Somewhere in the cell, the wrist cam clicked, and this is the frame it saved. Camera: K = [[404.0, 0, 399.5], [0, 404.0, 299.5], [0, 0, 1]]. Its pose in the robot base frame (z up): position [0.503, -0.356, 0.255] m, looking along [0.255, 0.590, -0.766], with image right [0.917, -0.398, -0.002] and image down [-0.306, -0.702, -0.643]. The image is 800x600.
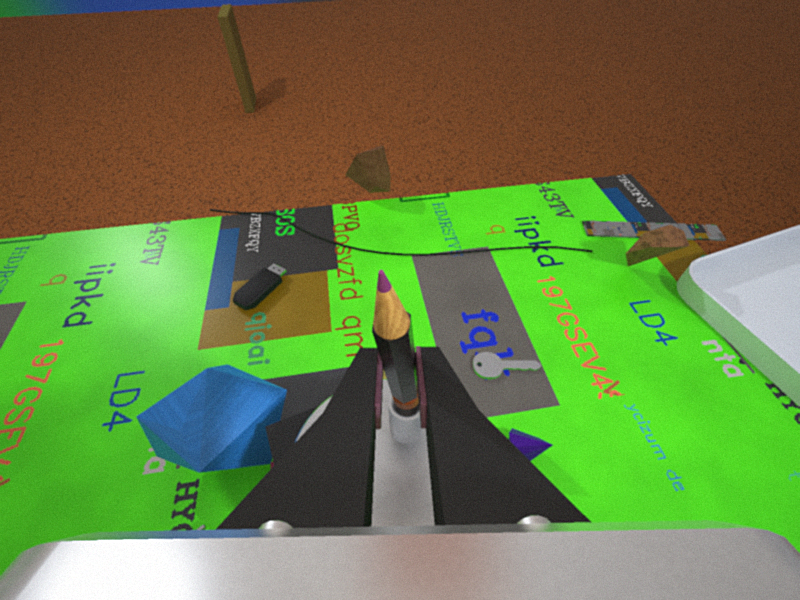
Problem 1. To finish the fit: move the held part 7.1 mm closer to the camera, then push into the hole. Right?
No. That move goes the wrong way. Swing the held part's top 4° right and 10° farther from the camera, pivoting on its bottom. Move the held part 7.1 mm farther from the camera. Then guide it straight in.
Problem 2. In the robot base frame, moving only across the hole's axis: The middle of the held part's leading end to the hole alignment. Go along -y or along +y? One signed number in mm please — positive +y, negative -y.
6.4
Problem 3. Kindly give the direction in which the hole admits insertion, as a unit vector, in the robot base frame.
[0.00, 0.00, -1.00]
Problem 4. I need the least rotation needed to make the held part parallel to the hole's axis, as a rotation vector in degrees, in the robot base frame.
[-7, 8, 0]
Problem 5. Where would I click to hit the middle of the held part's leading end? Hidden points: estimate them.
[406, 396]
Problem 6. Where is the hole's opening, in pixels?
[406, 402]
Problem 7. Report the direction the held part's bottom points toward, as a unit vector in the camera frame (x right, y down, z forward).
[0.08, 0.50, 0.86]
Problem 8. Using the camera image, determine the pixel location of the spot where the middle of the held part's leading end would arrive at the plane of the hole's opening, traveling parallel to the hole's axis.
[406, 418]
